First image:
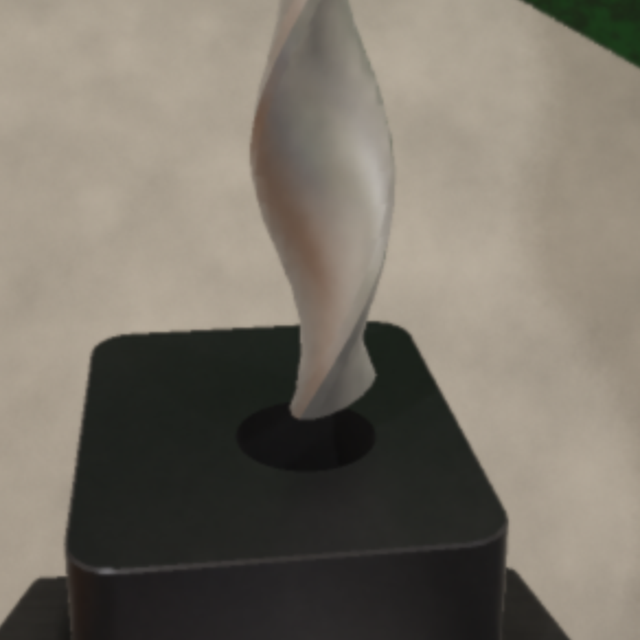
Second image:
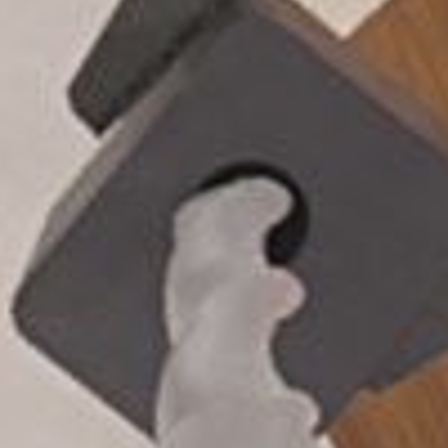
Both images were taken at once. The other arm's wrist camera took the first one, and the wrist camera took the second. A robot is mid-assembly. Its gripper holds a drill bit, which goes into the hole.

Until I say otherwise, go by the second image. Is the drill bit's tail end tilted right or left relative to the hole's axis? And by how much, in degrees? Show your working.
Leading end at [231, 212]
50 mm back along its center line: [236, 373]
If it were straight, that would be at [228, 337]
The difference has a component of 7.7 px right
At about 12.27 px/mm, that's 7.7 / 12.27 = 0.6 mm
Its tail end leans asin(0.6 / 50) = 1° that way, so its leading end points left
Answer: 1 deg right
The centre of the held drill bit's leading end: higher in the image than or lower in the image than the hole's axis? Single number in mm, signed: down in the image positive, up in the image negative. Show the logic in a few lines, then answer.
Leading end at [231, 212], hole at [249, 220]
Gap along the axis ≈ 4.4 mm
Pushed straight in, it lands at [232, 203]
Its miss has a component of 17.1 px up in the image
Scale that way ≈ 9.31 px/mm
Offset = 17.1 / 9.31 = 1.8 mm
Answer: -1.8
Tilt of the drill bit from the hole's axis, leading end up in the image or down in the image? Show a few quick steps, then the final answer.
Leading end at [231, 212]
50 mm back along its center line: [236, 373]
If it were straight, that would be at [228, 337]
The difference has a component of 36.0 px down in the image
At about 12.02 px/mm, that's 36.0 / 12.02 = 3.0 mm
Its tail end leans asin(3.0 / 50) = 3° that way, so its leading end points up in the image
Answer: up
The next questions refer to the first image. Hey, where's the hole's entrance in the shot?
[305, 434]
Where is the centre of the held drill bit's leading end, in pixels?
[334, 390]
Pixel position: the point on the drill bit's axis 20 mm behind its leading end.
[323, 176]
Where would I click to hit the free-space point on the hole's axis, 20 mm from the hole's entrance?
[305, 227]
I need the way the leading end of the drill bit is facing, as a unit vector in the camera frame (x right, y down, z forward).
[0.06, 0.97, 0.25]
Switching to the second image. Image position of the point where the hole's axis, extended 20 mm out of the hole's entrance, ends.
[249, 263]
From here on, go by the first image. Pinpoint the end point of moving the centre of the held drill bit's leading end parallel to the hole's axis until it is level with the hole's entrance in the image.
[334, 434]
